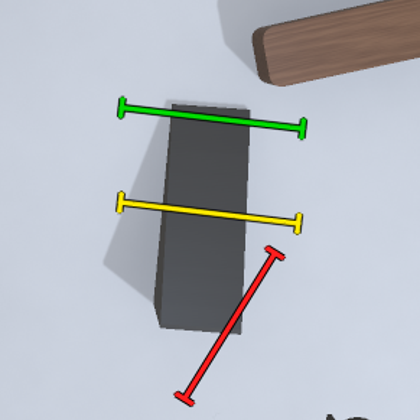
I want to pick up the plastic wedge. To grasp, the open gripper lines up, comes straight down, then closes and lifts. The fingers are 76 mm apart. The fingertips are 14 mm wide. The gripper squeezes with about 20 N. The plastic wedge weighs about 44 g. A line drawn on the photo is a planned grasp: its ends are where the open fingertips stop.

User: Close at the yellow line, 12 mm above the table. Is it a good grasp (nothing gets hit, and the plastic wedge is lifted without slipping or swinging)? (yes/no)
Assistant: yes
